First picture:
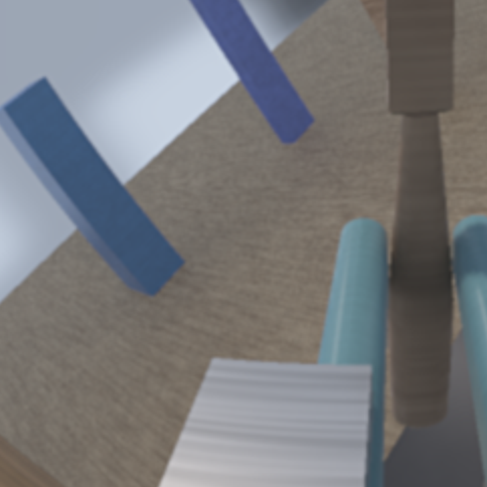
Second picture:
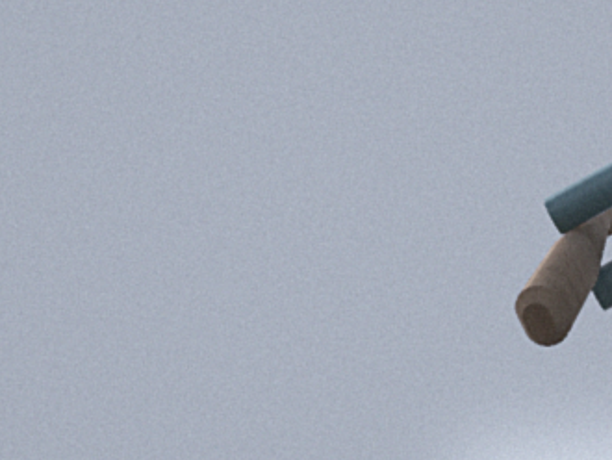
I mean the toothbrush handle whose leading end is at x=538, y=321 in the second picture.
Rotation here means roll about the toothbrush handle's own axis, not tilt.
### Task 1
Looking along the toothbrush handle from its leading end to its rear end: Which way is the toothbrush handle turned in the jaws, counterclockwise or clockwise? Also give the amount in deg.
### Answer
Clockwise, 4 degrees
